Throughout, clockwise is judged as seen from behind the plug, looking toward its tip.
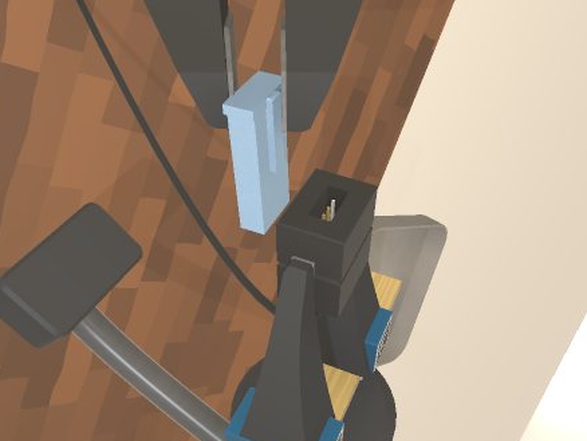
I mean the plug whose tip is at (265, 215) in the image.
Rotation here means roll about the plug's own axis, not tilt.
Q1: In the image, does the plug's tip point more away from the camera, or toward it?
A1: Away

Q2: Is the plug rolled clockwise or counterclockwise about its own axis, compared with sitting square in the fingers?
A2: Clockwise
